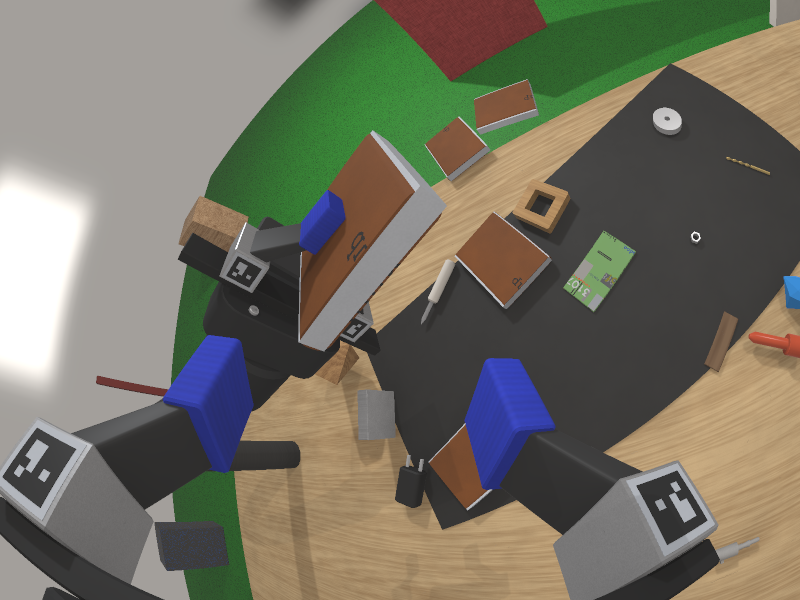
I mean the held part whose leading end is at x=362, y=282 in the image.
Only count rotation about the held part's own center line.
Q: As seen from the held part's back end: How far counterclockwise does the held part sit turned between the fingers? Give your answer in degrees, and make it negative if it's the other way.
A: -5
